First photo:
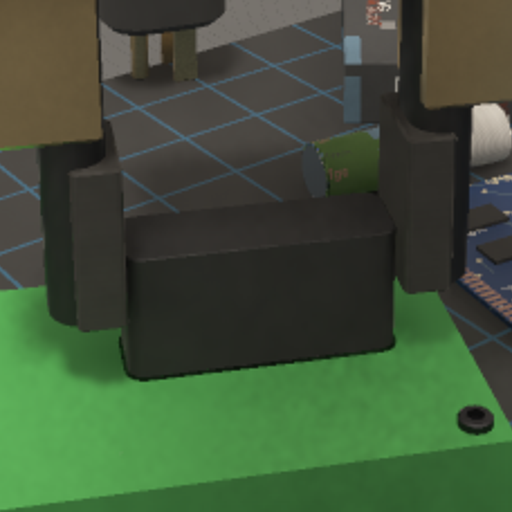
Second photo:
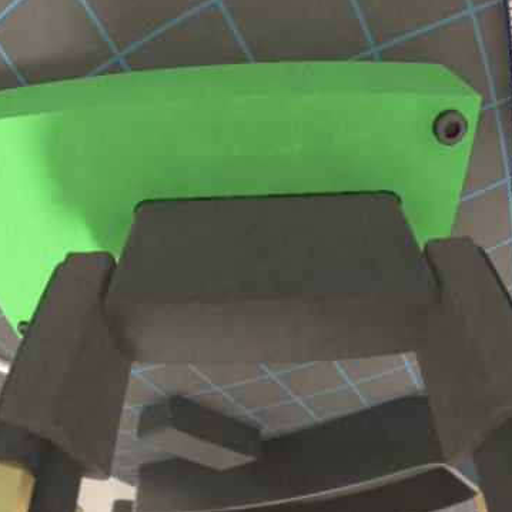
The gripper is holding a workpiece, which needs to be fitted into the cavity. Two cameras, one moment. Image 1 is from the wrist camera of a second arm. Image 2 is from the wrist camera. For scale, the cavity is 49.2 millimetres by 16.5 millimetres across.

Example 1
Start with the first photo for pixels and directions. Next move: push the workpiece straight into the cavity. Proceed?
Yes. It's lined up and straight, so push it straight in.
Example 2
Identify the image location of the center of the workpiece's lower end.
(257, 339)
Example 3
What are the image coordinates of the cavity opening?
(257, 340)
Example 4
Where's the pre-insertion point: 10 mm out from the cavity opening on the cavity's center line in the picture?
(256, 292)
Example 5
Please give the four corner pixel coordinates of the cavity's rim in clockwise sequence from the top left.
(116, 331), (377, 300), (401, 350), (126, 383)
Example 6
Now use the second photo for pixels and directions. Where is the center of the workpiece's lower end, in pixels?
(268, 232)
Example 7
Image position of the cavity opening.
(268, 231)
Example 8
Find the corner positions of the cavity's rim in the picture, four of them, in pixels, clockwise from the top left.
(129, 199), (404, 189), (391, 257), (148, 267)
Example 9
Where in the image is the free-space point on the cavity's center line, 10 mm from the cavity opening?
(270, 269)
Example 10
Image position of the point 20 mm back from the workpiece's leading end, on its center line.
(271, 317)
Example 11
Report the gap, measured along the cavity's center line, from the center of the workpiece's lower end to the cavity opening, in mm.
0 mm
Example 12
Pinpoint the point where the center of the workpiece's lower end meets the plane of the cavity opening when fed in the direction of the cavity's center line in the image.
(268, 231)
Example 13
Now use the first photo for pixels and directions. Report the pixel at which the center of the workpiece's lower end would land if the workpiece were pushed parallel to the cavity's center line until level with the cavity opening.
(257, 340)
